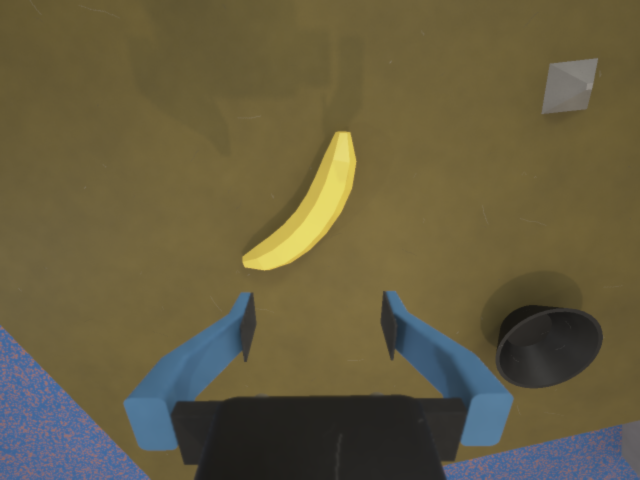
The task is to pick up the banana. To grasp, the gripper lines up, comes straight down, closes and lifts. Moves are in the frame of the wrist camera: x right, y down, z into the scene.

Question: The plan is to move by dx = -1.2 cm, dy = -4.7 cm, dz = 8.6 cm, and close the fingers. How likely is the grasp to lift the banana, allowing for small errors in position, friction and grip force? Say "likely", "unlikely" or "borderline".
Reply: borderline

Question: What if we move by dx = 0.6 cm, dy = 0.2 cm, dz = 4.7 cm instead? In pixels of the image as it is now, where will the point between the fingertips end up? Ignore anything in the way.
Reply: [328, 296]
